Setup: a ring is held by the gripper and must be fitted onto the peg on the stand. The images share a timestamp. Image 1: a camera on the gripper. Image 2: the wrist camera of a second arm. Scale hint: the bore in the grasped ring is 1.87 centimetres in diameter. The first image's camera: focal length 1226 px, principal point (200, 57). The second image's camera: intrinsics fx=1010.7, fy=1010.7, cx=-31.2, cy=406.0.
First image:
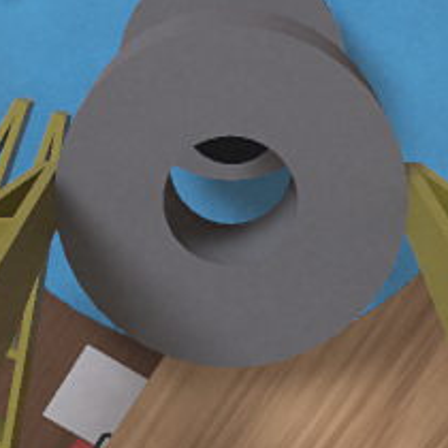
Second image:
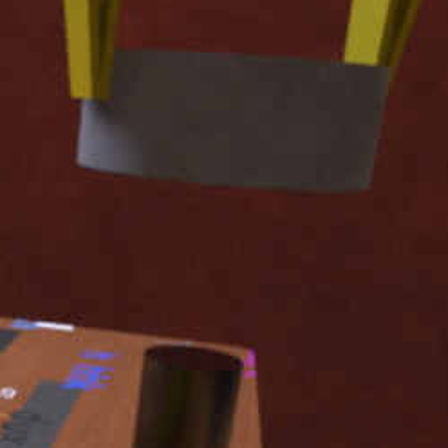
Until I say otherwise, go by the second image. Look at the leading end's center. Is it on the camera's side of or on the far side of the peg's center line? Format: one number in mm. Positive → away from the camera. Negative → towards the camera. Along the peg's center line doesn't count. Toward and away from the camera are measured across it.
0
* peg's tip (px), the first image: (231, 116)
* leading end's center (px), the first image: (231, 165)
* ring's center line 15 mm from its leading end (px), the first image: (230, 193)
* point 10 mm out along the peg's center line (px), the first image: (231, 129)
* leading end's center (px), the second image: (218, 174)
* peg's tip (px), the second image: (193, 357)
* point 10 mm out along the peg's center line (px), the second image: (201, 303)
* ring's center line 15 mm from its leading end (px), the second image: (231, 83)
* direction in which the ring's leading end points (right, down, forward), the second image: [-0.06, 0.95, 0.31]
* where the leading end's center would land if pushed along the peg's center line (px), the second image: (193, 357)
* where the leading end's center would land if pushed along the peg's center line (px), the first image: (231, 116)
